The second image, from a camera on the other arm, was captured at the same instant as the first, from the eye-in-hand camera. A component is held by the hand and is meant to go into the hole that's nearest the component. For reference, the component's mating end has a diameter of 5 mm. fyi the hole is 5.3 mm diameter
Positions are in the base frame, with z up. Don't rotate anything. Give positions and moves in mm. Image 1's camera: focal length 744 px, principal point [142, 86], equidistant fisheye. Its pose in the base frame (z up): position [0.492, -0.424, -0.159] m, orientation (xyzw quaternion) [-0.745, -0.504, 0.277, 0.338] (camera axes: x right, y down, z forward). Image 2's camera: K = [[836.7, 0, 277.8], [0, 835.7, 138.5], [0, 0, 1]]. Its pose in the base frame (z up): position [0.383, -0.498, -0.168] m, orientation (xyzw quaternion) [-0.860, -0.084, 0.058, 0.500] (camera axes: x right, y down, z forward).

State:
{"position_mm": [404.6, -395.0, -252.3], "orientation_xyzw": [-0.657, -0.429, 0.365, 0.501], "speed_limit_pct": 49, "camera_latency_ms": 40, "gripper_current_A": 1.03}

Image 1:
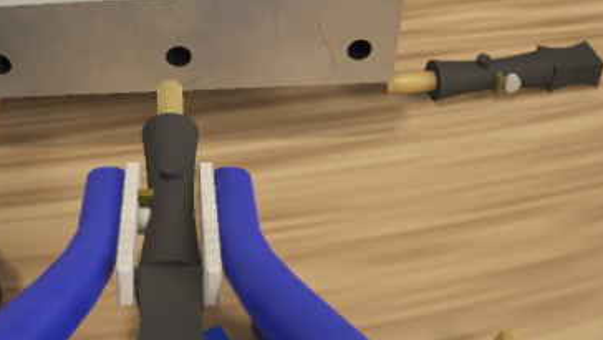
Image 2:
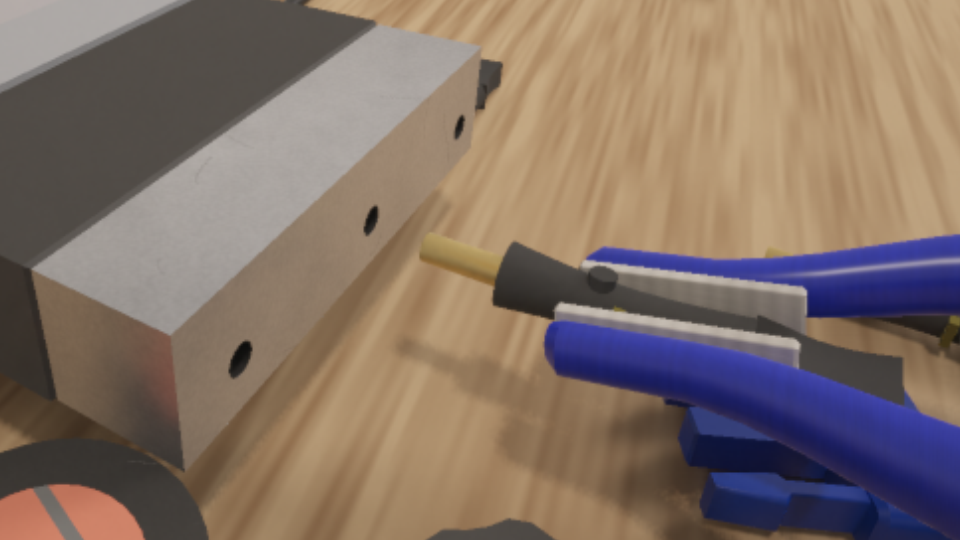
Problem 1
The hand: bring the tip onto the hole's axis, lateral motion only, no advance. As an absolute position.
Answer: [405.3, -393.3, -252.3]

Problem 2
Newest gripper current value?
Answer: 1.03 A

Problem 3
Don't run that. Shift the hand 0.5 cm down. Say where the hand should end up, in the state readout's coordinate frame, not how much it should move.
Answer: [404.6, -395.0, -257.3]
